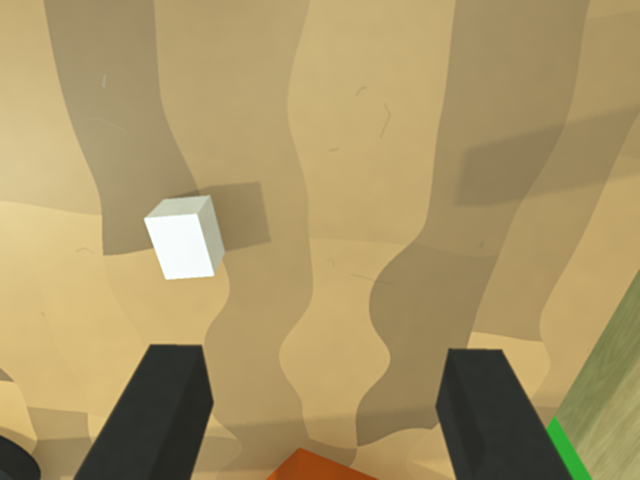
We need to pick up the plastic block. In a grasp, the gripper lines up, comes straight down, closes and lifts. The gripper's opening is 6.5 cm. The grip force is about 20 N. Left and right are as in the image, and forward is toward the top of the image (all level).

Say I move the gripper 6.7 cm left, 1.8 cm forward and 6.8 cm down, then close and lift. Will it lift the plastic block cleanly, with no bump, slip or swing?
Yes

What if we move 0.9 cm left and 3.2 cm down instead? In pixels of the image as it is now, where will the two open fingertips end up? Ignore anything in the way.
(209, 301) and (391, 303)
